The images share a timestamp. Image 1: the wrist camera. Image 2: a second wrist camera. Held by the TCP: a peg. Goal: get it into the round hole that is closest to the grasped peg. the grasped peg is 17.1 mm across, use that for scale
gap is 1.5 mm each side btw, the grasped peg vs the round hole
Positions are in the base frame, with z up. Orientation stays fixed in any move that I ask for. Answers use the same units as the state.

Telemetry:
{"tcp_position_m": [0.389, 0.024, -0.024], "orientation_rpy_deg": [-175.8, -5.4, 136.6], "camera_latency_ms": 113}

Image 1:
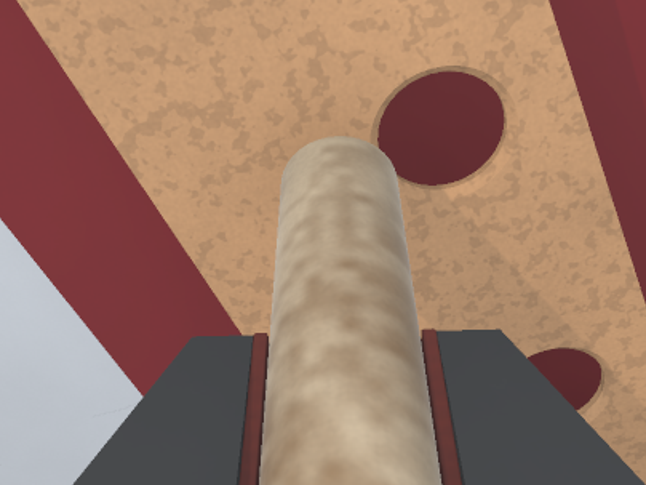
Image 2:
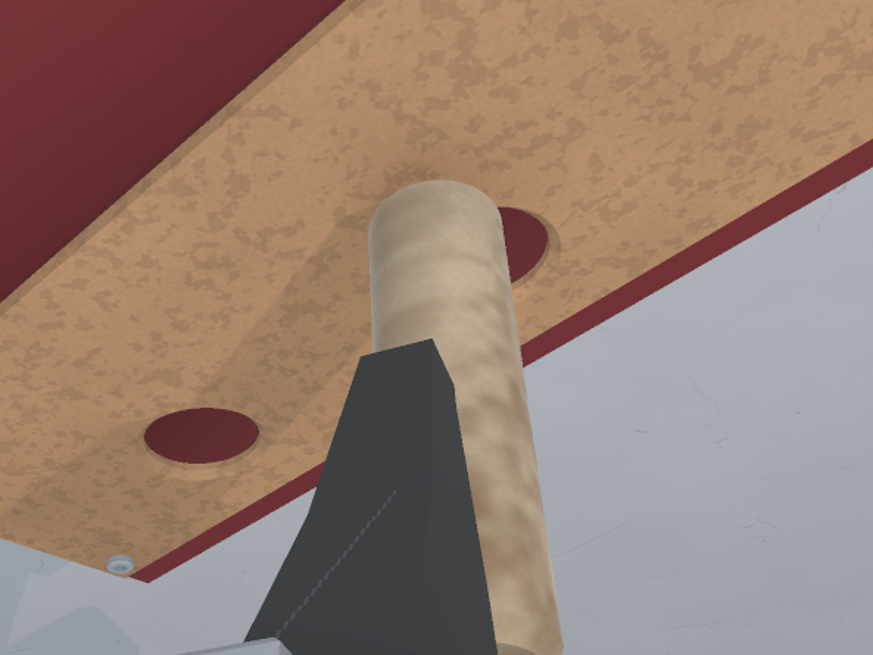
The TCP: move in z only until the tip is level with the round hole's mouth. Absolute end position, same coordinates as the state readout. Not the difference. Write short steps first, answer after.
Now at [0.389, 0.024, -0.024]
Move by [0.000, 0.000, -0.005]
x: 0.389 + 0.000 = 0.389
y: 0.024 + 0.000 = 0.024
z: -0.024 - 0.005 = -0.029
Answer: [0.389, 0.024, -0.029]
